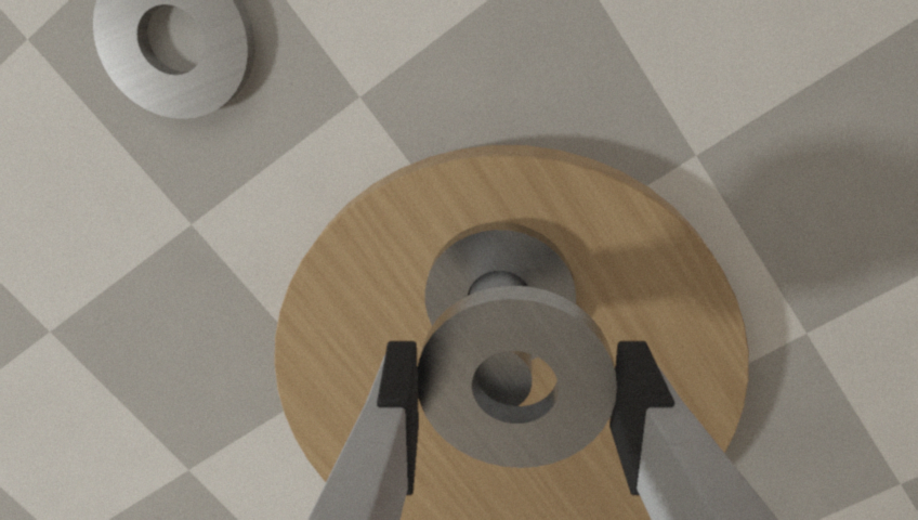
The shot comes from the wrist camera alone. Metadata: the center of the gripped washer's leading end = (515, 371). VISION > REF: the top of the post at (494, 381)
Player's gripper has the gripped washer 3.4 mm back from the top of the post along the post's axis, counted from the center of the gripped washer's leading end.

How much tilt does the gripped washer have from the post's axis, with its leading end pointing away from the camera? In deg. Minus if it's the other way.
-1
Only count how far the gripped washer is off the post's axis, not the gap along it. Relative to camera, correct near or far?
Far
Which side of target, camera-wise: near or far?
Near.
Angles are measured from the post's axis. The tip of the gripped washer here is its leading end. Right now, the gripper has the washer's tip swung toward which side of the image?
Right
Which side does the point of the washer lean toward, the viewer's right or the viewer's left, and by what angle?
The viewer's right, 2°
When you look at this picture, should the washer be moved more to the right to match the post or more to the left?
left
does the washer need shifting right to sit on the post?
no
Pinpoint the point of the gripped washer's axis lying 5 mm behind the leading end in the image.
(514, 386)
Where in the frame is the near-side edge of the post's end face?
(495, 348)
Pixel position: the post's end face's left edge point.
(457, 379)
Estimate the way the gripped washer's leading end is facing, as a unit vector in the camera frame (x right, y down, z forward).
[0.11, -0.41, 0.91]
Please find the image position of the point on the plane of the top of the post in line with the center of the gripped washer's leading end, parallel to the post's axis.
(516, 362)
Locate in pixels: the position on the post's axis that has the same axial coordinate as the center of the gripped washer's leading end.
(494, 390)
